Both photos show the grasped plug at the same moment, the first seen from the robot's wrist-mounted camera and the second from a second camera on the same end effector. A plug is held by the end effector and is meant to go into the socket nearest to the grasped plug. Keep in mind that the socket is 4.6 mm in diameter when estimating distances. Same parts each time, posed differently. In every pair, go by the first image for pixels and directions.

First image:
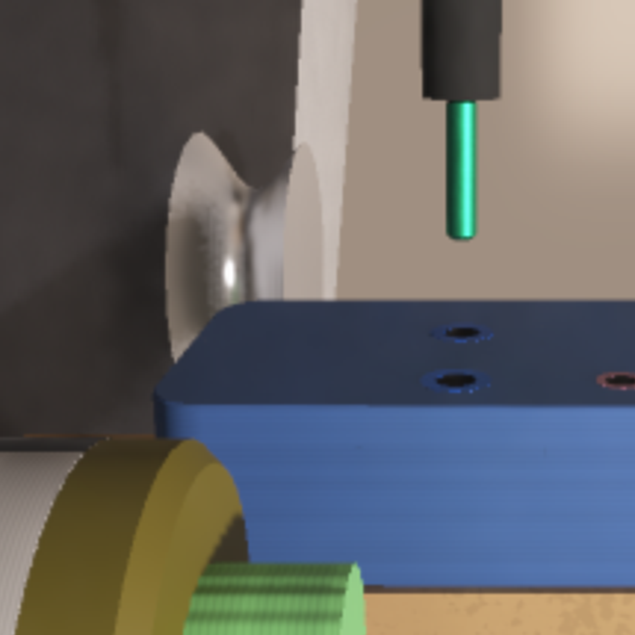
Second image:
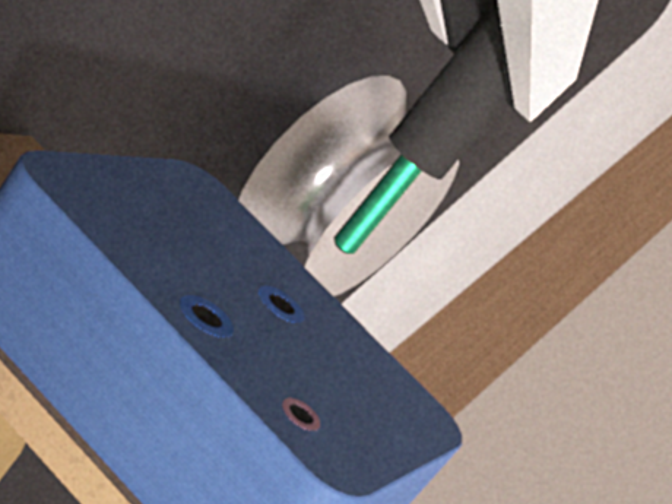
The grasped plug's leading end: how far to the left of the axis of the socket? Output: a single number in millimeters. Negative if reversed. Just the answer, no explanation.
0
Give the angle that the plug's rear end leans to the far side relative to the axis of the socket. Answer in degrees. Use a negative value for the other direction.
2
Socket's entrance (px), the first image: (461, 332)
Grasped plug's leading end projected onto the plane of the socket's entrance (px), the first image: (462, 320)
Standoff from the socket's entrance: 11 mm

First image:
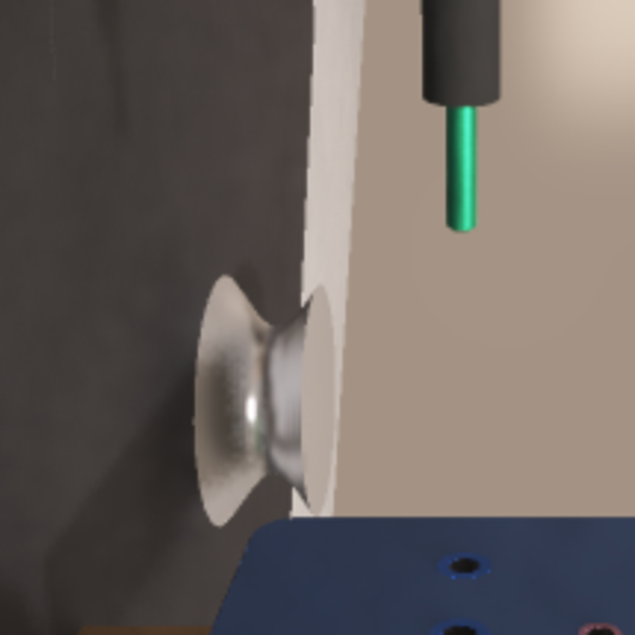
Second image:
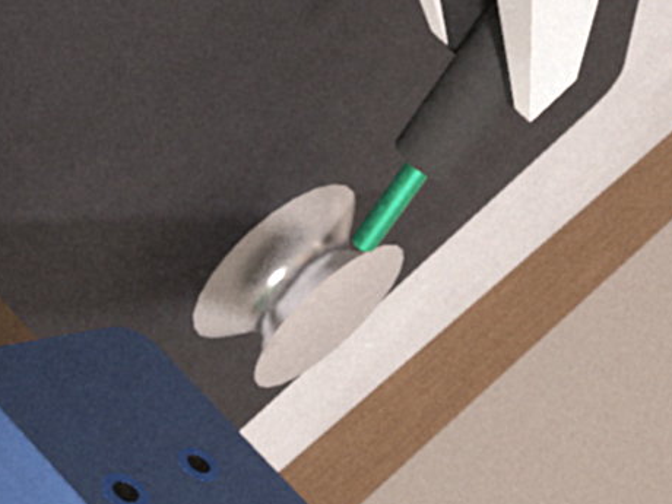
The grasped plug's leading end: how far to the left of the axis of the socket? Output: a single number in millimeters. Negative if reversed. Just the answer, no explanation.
0
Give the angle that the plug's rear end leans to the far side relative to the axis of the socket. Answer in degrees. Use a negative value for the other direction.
-7
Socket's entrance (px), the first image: (464, 565)
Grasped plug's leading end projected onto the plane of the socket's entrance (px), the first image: (464, 577)
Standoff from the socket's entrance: 51 mm

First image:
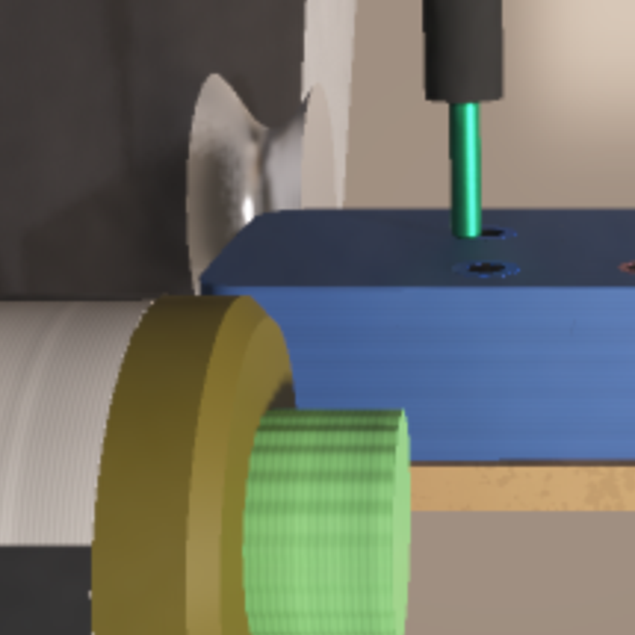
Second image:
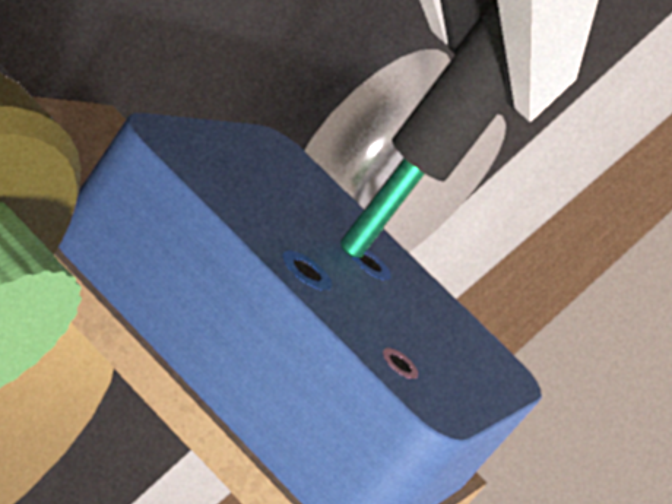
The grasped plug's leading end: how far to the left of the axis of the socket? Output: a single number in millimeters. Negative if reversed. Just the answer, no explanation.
3
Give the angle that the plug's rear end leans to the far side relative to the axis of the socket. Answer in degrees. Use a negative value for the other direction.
0
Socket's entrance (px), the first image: (487, 233)
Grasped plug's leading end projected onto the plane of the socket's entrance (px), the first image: (466, 238)
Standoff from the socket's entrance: 0 mm
